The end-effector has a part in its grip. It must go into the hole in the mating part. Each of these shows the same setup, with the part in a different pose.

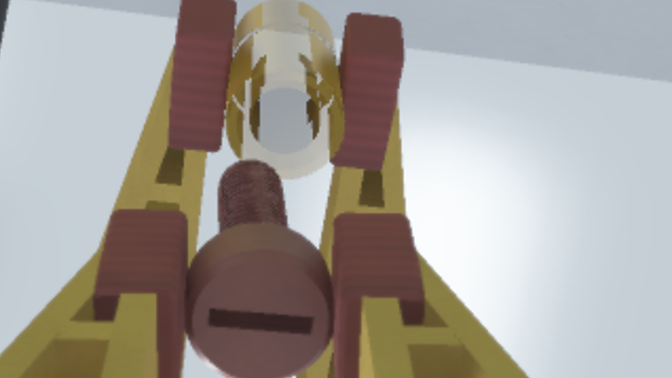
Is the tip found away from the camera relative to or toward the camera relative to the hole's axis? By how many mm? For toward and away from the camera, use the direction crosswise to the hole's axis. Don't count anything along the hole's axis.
0 mm

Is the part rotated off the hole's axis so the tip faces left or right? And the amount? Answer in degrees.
3 degrees left

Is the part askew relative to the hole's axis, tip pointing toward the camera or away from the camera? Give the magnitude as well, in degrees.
0 degrees
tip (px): (250, 188)
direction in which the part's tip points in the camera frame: [-0.04, -0.40, 0.91]

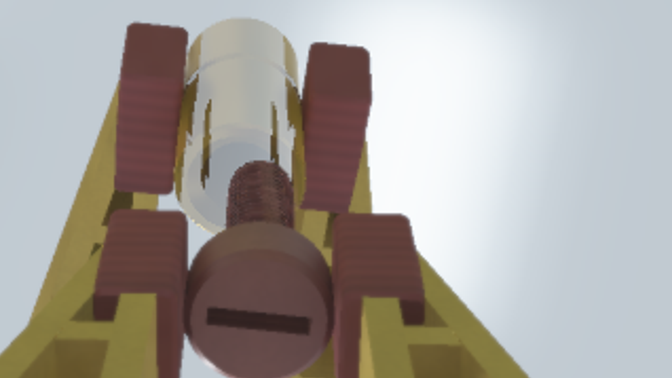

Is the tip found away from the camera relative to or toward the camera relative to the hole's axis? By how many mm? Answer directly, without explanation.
0 mm

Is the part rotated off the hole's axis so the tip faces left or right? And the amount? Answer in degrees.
1 degree right

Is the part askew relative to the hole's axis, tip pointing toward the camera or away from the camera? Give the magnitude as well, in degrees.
6 degrees away
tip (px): (260, 189)
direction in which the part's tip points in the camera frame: [0.00, -0.40, 0.92]

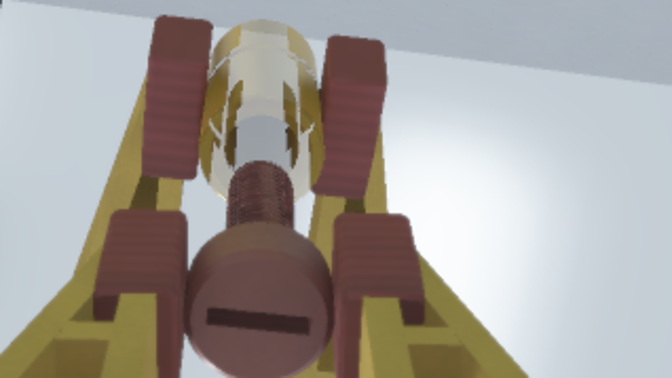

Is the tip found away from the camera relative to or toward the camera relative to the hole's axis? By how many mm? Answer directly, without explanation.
0 mm

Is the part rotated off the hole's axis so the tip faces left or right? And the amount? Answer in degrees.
0 degrees

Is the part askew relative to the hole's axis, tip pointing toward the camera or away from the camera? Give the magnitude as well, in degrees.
0 degrees
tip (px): (260, 189)
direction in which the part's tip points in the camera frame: [0.00, -0.40, 0.92]

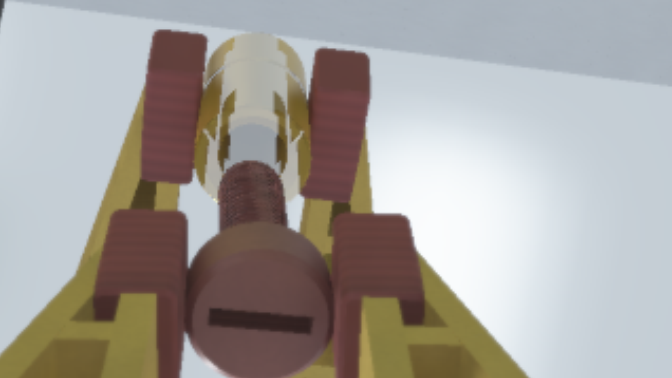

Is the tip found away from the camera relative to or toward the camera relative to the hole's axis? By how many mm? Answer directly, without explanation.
6 mm toward

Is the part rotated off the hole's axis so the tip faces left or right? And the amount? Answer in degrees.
2 degrees left

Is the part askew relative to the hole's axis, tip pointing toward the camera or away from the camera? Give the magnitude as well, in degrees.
0 degrees
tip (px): (250, 189)
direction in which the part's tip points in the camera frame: [-0.04, -0.40, 0.92]

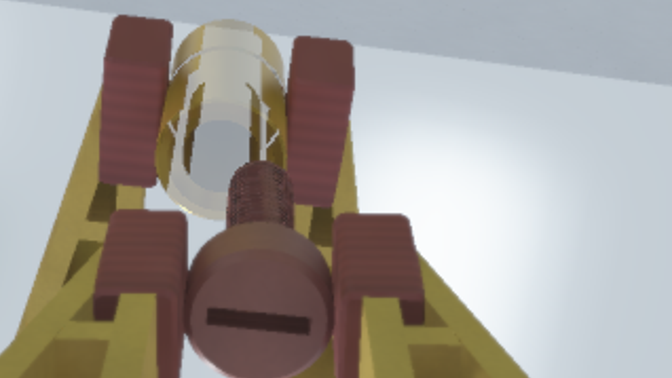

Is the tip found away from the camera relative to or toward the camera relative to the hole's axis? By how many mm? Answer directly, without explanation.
2 mm away

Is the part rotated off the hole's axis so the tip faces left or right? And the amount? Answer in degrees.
0 degrees

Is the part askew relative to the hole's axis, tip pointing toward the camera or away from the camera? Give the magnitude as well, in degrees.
0 degrees
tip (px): (260, 189)
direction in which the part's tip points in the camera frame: [0.00, -0.40, 0.92]

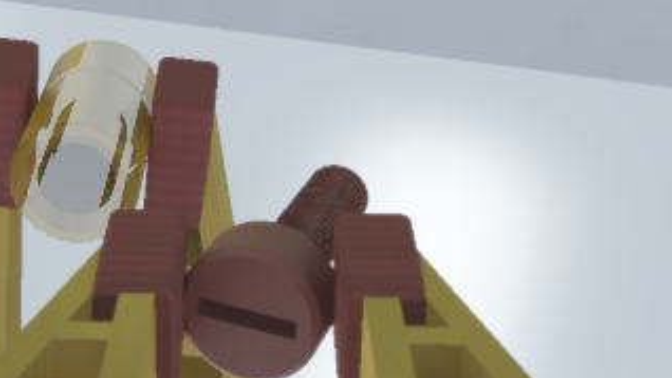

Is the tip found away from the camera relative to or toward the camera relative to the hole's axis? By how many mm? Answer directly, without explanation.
4 mm toward

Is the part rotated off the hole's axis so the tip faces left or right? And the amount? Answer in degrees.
18 degrees right
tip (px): (338, 194)
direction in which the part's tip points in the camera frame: [0.31, -0.37, 0.87]

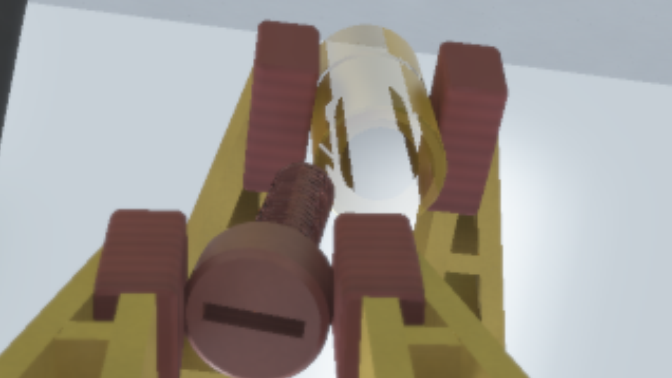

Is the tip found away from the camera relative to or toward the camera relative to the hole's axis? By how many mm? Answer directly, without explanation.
1 mm away

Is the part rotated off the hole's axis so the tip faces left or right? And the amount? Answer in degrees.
10 degrees right

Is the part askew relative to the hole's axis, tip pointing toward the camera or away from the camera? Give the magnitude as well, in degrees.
1 degree away
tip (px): (303, 191)
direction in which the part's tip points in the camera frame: [0.17, -0.39, 0.90]
